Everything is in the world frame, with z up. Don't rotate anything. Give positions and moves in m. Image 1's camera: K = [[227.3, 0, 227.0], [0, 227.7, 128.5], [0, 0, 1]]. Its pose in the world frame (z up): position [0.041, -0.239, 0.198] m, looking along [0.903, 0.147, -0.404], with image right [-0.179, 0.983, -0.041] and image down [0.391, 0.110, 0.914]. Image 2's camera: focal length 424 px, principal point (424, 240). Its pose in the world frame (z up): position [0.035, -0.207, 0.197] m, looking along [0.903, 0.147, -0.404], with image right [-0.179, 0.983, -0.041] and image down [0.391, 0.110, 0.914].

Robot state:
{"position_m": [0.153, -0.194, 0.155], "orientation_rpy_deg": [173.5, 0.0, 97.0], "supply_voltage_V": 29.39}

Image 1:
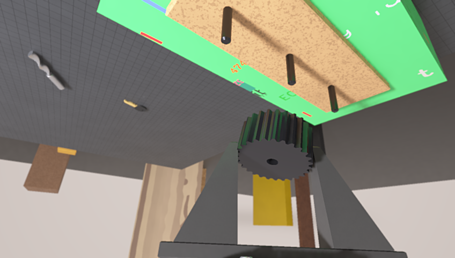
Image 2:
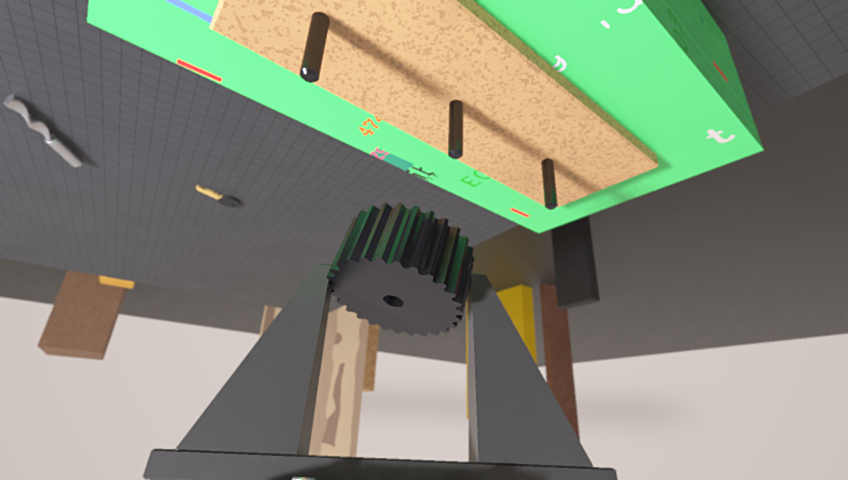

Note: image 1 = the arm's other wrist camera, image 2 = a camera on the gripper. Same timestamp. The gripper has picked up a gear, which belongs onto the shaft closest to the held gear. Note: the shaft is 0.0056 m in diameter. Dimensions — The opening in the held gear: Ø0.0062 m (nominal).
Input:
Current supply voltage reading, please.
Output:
29.39 V
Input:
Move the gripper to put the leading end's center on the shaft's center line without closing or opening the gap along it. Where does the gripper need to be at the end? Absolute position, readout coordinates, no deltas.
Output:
[0.158, -0.179, 0.155]
